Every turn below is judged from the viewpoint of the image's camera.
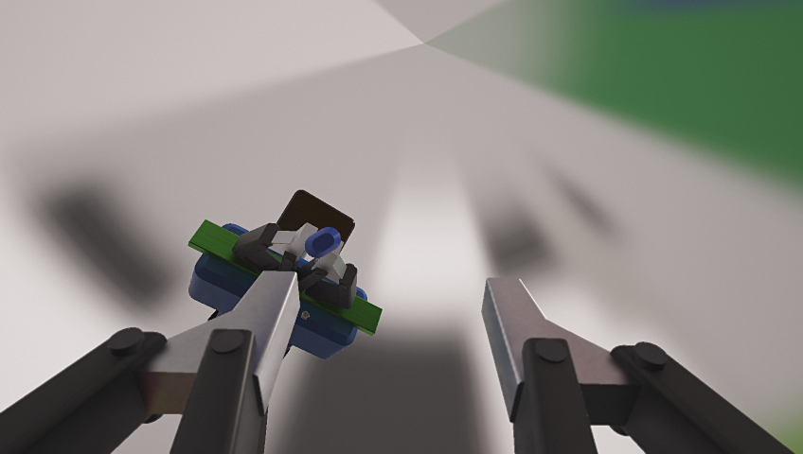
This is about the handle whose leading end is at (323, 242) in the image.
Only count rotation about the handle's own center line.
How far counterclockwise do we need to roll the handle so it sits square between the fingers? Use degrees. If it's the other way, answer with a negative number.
31
